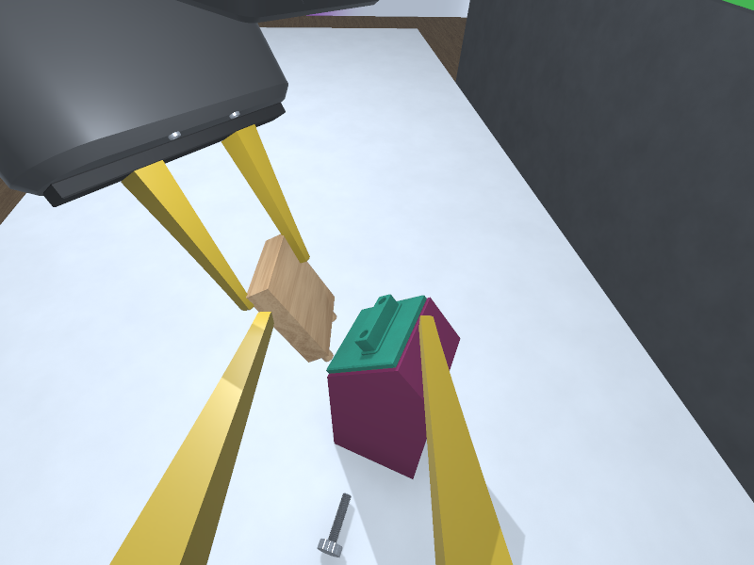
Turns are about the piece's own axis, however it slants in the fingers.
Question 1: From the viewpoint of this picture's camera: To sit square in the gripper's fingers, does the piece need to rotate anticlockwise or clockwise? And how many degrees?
25 degrees clockwise
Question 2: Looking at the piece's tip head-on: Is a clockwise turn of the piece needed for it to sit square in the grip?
no
